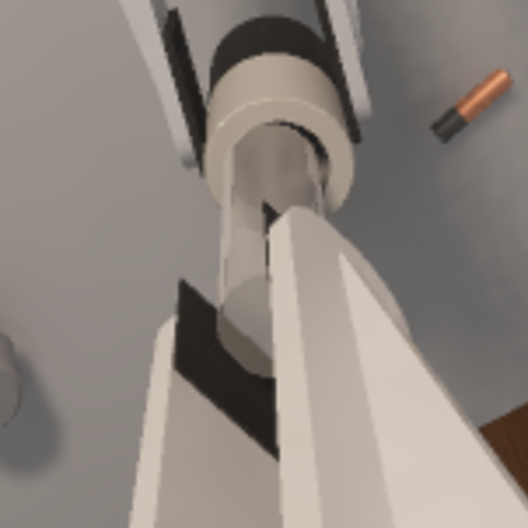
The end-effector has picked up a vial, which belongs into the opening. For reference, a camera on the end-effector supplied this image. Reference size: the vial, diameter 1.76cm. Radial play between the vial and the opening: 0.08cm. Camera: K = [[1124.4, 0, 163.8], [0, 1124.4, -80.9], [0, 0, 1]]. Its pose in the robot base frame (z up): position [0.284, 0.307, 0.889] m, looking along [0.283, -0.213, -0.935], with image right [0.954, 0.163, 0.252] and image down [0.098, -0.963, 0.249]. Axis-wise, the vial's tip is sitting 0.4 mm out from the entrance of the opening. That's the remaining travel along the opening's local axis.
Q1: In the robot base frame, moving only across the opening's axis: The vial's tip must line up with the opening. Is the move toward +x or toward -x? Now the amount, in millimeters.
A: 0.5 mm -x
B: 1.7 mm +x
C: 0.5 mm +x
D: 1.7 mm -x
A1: B

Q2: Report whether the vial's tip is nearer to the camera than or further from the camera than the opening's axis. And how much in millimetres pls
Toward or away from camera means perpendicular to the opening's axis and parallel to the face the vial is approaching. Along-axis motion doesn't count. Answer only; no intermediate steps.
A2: Nearer, 1.1 mm

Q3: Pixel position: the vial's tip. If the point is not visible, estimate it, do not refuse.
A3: (271, 164)

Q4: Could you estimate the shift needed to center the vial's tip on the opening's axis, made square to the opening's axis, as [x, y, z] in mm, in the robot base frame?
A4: [1.7, -0.7, 0.5]

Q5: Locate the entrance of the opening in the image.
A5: (279, 168)

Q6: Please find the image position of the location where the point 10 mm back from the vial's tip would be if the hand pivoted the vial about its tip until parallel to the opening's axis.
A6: (272, 188)

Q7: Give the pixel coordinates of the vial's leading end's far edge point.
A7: (273, 201)

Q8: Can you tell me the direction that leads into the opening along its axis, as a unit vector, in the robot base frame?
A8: [0.31, 0.02, -0.95]

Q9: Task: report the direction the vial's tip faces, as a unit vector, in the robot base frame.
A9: [0.32, 0.05, -0.95]

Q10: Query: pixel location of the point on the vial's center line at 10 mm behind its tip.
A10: (272, 190)

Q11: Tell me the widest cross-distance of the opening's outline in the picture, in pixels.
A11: 102 px

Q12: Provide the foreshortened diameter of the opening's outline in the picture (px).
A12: 93 px

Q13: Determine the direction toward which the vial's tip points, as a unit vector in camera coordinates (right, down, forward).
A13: [0.07, -0.25, 0.96]

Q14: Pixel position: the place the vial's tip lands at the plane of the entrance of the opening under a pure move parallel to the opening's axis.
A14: (270, 163)

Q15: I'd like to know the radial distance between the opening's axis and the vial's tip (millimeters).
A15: 1.9 mm
